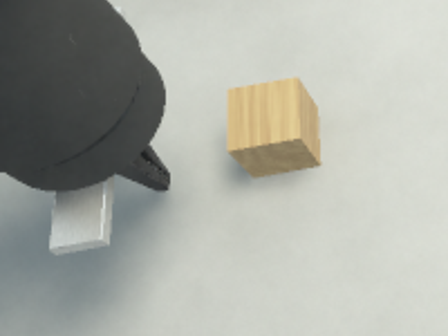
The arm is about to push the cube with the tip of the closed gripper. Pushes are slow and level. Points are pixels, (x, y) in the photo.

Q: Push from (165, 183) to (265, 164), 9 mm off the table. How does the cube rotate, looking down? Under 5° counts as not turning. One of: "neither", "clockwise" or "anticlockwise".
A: anticlockwise
